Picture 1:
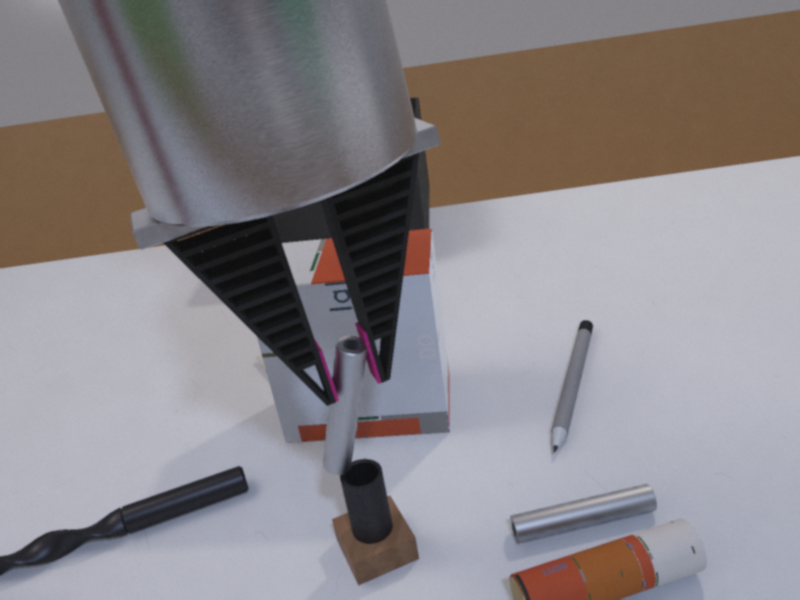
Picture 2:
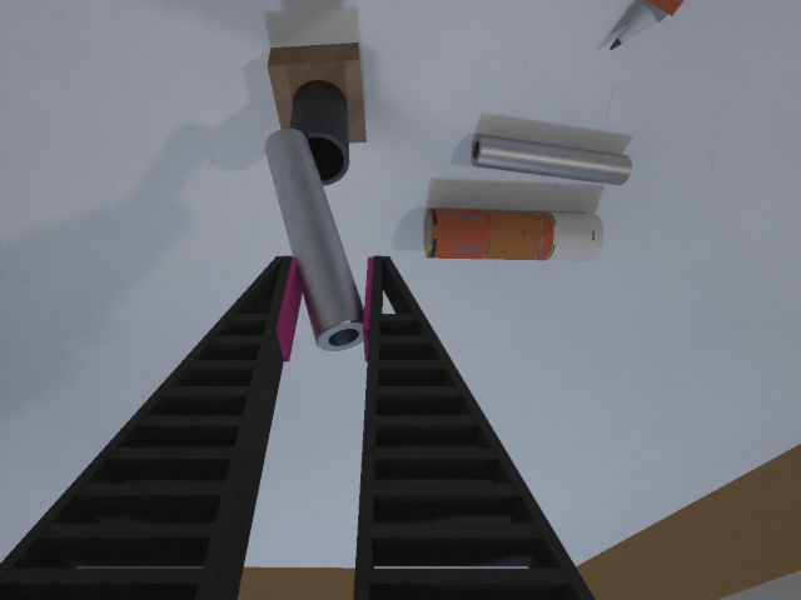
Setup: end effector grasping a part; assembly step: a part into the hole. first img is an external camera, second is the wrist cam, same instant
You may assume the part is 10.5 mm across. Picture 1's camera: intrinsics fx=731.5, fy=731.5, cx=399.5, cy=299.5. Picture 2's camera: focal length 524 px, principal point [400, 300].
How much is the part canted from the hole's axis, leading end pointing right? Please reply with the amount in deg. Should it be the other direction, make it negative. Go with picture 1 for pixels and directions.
-14.3
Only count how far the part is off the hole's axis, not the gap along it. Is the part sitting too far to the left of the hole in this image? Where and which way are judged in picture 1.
Yes
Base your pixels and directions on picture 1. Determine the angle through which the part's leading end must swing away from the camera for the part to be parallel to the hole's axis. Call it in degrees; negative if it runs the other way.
-7.0
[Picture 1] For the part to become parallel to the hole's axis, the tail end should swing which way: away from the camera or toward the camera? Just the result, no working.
Away
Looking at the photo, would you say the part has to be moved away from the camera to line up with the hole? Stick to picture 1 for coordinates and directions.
No
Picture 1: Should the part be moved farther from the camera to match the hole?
No
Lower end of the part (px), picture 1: [337, 464]
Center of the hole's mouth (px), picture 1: [361, 473]
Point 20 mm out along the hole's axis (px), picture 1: [351, 430]
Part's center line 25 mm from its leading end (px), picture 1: [343, 413]
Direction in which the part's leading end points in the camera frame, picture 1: [-0.13, 0.83, 0.54]
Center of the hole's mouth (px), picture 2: [318, 160]
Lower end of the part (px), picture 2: [286, 146]
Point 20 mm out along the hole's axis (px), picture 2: [316, 209]
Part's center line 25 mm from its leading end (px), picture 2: [309, 221]
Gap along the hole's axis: 2.7 mm
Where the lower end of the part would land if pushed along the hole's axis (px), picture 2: [287, 140]
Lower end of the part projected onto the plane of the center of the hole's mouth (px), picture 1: [338, 470]
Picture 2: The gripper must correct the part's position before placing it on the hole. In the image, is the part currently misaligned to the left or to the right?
To the left
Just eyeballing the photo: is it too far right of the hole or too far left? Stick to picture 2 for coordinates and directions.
It's too far left.
